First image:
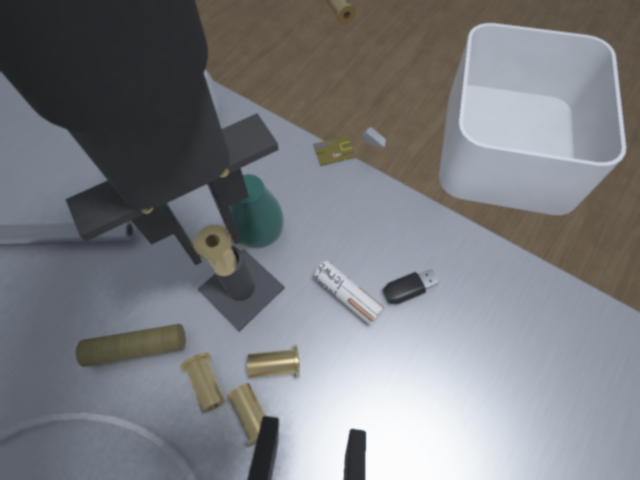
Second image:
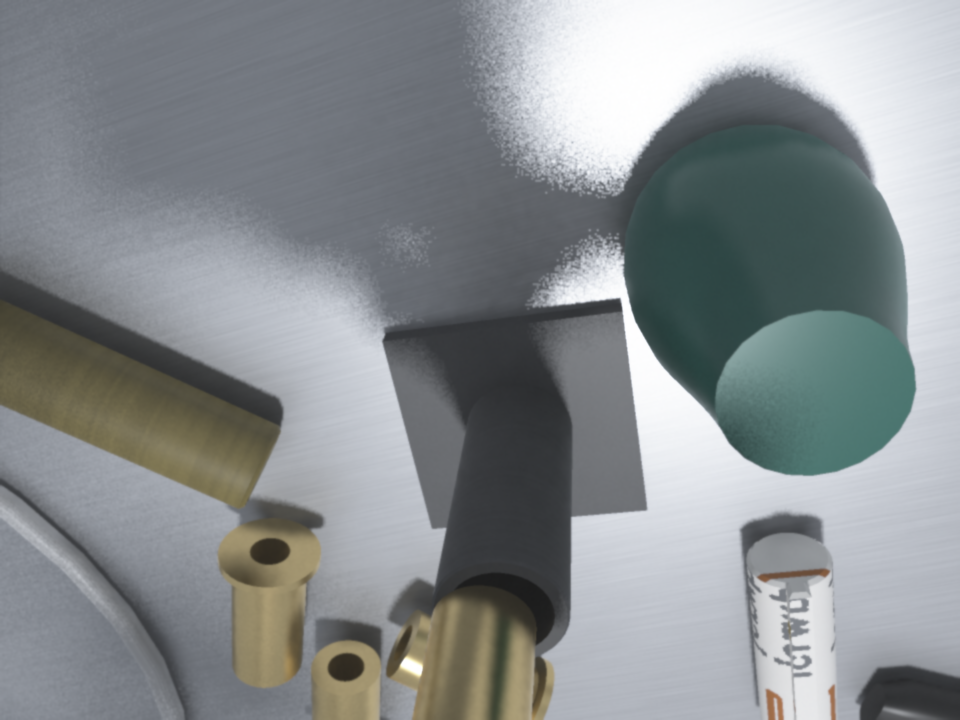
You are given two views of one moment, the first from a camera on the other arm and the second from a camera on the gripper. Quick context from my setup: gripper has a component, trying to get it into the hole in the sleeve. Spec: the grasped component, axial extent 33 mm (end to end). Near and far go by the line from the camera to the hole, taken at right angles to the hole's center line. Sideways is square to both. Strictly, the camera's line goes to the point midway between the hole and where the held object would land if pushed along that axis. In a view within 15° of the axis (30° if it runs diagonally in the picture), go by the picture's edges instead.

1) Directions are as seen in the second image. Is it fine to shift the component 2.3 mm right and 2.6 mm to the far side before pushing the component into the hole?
Not yet. That move goes the wrong way. Move the component 2.3 mm right and 2.6 mm to the near side. Then push it straight in.

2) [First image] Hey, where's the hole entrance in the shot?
[226, 259]

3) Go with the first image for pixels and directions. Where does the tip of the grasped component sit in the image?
[224, 264]

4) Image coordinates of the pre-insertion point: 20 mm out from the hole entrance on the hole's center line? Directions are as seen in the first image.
[219, 245]

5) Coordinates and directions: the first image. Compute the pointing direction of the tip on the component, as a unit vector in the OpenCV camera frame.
[0.02, 0.46, 0.89]

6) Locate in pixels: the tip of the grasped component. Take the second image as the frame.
[483, 625]

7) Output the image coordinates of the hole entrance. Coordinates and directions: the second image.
[500, 614]

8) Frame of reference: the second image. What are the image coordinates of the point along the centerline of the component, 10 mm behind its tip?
[477, 677]

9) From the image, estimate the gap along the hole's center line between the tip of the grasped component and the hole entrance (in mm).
0.2

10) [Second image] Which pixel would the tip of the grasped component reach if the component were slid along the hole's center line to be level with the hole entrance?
[483, 624]

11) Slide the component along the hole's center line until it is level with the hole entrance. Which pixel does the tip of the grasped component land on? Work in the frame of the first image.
[225, 264]
